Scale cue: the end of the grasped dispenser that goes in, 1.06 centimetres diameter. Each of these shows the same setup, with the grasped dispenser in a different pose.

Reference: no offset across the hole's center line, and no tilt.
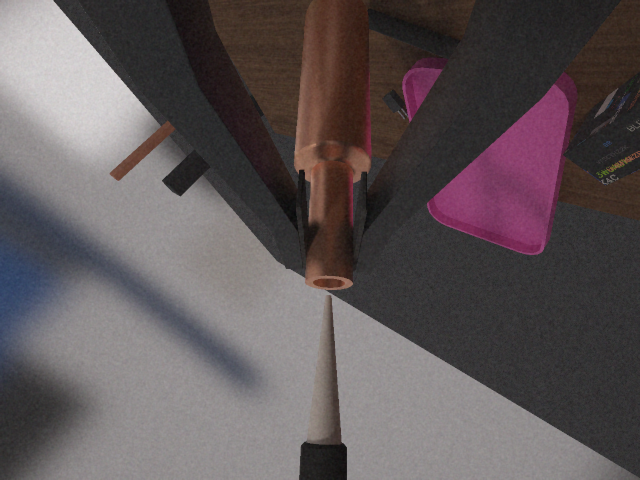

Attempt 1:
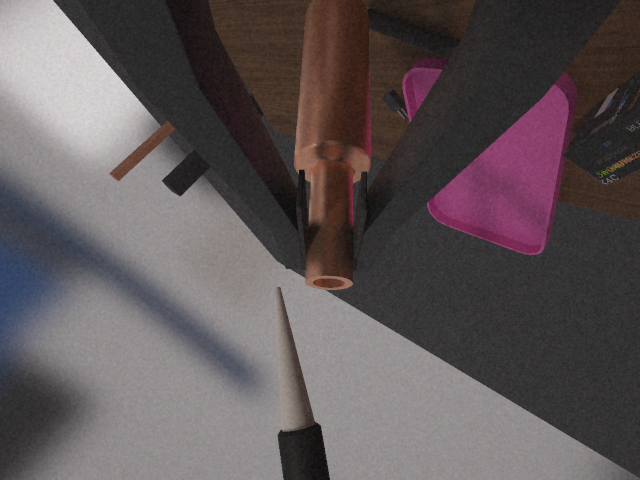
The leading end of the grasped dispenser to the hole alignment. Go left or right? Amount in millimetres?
17.9 mm right
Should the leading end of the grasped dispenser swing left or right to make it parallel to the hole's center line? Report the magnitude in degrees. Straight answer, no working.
13° right
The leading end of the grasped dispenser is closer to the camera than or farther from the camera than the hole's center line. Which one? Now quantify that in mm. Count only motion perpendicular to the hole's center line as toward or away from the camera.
1.2 mm farther
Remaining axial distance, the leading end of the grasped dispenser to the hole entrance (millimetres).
2.2 mm

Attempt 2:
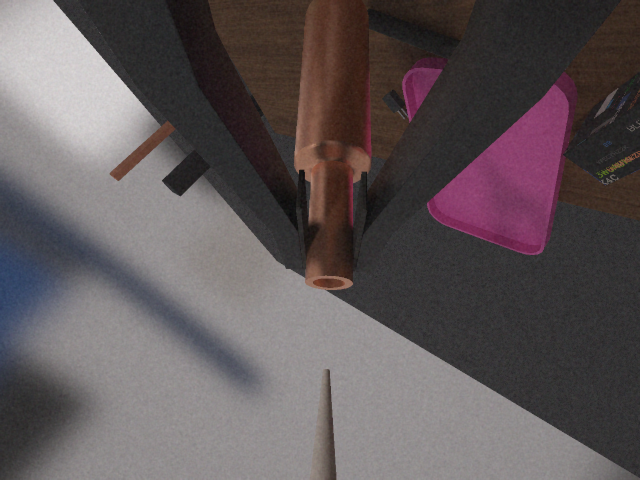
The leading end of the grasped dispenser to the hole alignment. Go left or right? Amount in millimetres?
0.0 mm
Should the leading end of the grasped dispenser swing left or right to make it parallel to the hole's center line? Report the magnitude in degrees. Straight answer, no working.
0°
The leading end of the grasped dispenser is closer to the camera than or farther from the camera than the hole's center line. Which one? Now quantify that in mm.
0.3 mm closer
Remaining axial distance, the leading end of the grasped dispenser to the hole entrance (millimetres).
28.6 mm

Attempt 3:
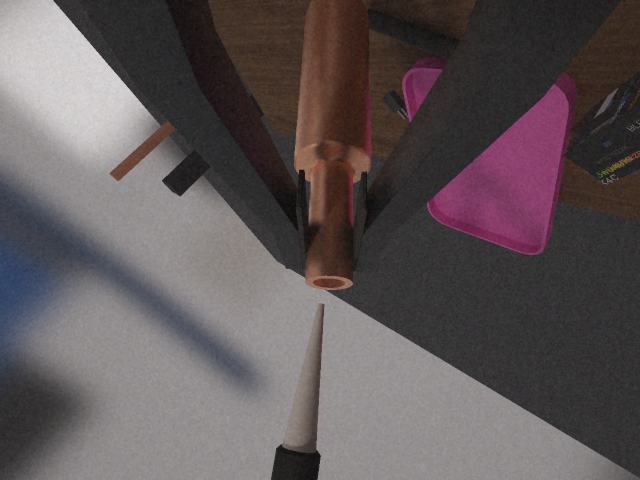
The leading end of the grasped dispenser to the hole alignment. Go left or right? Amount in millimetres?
2.4 mm right
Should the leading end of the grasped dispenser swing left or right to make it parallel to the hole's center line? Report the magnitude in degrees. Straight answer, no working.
7° left
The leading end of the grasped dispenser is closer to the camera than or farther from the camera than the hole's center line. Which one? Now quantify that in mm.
1.3 mm farther
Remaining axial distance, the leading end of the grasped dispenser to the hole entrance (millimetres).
7.1 mm

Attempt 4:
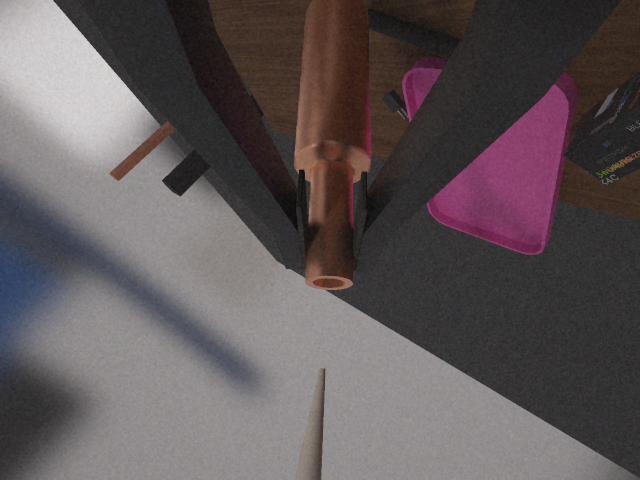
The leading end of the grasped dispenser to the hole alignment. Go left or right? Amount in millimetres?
1.3 mm right
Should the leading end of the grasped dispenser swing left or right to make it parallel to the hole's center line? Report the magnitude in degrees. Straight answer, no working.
6° left
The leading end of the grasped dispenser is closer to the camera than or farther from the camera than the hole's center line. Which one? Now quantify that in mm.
7.7 mm farther
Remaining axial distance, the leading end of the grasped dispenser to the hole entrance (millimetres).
27.8 mm

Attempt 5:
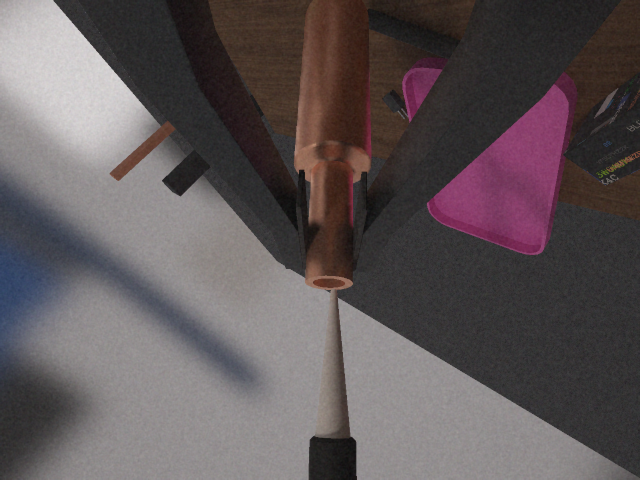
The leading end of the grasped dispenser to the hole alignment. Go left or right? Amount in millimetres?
1.8 mm left
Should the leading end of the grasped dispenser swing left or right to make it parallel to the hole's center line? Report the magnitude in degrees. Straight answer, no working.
1° right
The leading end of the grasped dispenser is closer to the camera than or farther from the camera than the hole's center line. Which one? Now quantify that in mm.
1.4 mm closer
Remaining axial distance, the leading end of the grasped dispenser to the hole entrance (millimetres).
2.8 mm

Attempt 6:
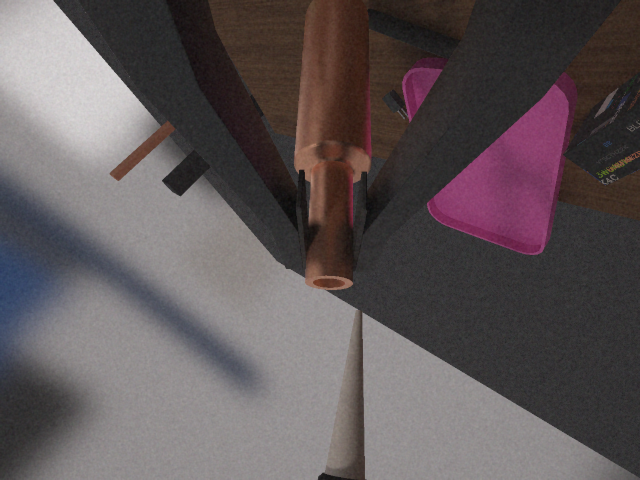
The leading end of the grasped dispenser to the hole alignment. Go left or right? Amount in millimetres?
10.1 mm left
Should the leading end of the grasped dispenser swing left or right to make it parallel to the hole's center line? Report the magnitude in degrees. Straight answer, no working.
5° left
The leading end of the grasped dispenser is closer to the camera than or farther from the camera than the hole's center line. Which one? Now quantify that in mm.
7.7 mm closer
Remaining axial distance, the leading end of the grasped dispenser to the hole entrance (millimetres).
11.3 mm

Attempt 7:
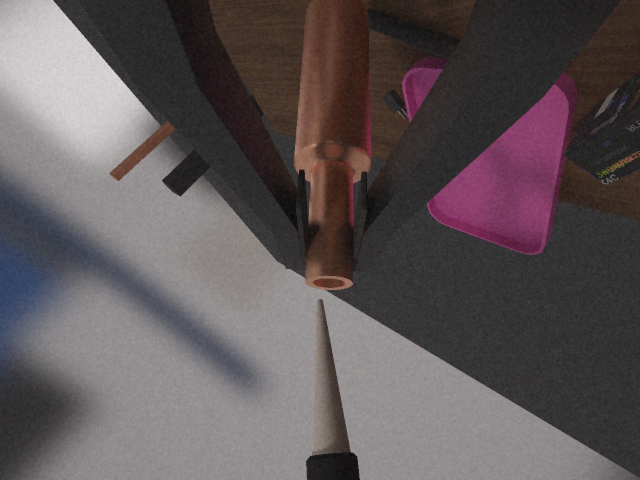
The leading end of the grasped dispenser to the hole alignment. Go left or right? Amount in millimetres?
2.9 mm right
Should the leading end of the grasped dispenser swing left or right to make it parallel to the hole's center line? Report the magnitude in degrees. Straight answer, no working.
6° right
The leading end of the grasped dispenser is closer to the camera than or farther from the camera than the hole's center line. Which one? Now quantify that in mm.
3.6 mm closer
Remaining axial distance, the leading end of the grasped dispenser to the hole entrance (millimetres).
7.2 mm
